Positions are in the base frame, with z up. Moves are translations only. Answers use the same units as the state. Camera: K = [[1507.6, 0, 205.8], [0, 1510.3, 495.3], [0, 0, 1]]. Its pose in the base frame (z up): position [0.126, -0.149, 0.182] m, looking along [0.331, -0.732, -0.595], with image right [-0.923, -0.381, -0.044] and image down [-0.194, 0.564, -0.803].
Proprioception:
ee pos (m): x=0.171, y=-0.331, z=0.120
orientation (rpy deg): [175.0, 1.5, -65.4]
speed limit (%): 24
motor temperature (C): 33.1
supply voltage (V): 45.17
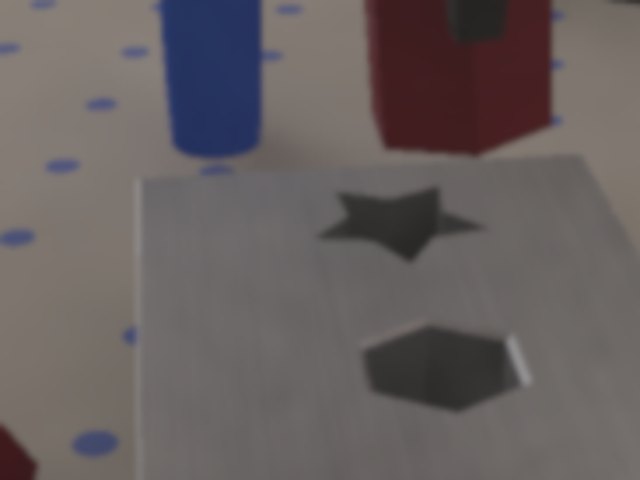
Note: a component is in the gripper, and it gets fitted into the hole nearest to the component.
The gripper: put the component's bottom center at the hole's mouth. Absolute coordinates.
x=0.172, y=-0.333, z=0.082
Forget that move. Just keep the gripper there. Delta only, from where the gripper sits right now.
x=0.000, y=0.000, z=0.000
